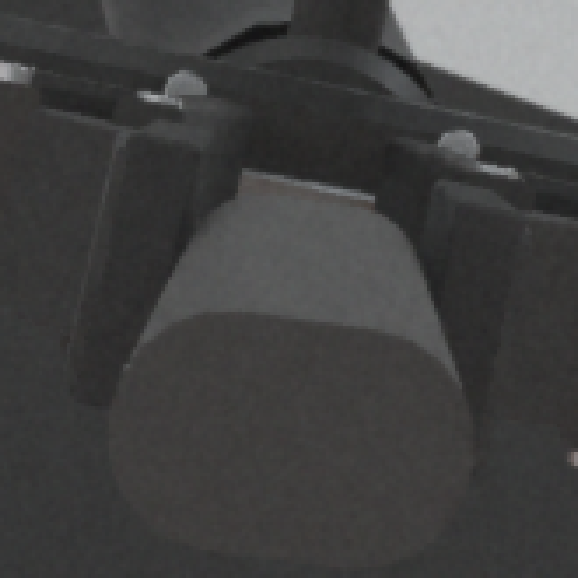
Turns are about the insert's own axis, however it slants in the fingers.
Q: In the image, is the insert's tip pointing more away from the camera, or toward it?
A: Toward
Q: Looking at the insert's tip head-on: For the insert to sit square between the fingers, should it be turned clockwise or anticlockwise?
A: Clockwise
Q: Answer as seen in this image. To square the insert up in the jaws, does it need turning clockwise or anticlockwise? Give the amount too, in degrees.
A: 4° clockwise
